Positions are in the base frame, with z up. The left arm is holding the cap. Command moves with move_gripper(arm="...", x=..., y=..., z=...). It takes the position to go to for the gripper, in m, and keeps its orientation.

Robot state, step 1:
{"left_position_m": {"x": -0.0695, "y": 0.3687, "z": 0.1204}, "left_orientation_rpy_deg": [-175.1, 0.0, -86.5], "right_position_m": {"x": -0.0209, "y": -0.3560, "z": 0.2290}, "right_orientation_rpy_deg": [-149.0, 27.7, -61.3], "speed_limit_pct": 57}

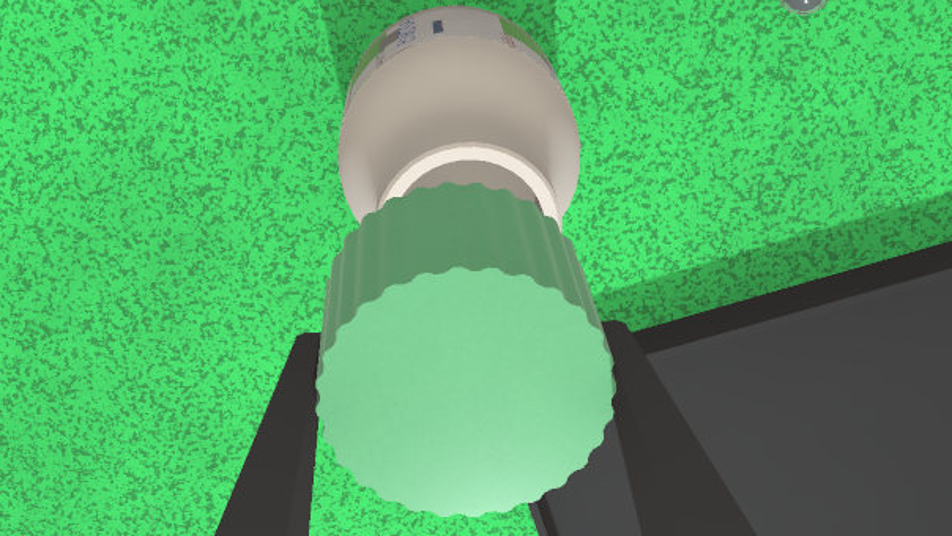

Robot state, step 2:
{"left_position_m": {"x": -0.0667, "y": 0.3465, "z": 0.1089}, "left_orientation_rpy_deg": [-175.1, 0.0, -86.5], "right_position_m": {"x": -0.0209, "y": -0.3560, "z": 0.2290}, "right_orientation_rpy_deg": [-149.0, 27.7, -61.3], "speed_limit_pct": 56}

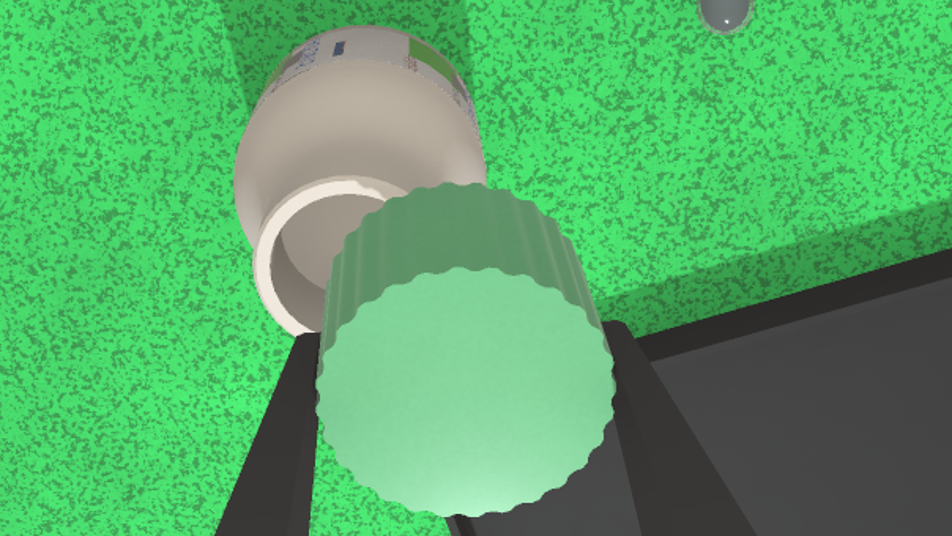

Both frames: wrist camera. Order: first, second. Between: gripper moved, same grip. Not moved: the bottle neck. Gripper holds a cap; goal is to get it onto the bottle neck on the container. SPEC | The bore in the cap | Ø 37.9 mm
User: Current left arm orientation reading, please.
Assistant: [-175.1, 0.0, -86.5]
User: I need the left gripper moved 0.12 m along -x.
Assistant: move_gripper(arm="left", x=-0.1867, y=0.3465, z=0.1089)
